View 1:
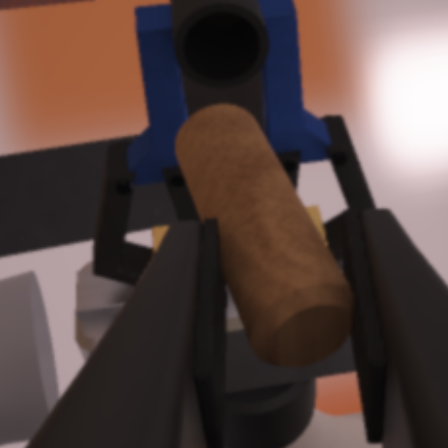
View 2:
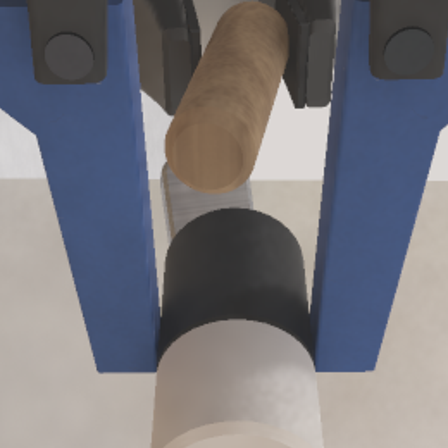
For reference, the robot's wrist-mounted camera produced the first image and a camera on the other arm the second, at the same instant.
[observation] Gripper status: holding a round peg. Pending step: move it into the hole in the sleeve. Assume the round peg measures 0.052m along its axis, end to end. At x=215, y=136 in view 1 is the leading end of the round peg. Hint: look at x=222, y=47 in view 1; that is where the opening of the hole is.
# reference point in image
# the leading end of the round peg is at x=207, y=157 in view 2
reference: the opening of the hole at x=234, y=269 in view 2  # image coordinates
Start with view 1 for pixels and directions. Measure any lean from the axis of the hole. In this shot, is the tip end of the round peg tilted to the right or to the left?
It's tilted to the left.

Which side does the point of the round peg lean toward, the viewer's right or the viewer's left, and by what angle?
The viewer's left, 10°

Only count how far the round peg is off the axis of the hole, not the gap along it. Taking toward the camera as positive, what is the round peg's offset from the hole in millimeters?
-2.1 mm

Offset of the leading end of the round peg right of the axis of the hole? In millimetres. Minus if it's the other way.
-4.4

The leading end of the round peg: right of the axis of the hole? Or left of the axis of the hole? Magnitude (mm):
Left, 4.4 mm

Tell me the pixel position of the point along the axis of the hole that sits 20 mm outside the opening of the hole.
x=231, y=95

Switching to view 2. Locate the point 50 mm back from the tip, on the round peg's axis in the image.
x=252, y=42

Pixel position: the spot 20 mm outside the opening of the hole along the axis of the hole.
x=233, y=199

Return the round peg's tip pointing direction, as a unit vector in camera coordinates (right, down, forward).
[-0.19, 0.71, -0.68]

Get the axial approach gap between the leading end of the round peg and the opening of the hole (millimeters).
30.2 mm

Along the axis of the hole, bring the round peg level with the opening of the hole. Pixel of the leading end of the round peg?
x=205, y=256

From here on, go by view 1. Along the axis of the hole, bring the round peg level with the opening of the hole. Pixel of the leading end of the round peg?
x=203, y=58

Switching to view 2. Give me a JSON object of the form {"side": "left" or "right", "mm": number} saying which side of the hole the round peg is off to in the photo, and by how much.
{"side": "left", "mm": 4.4}
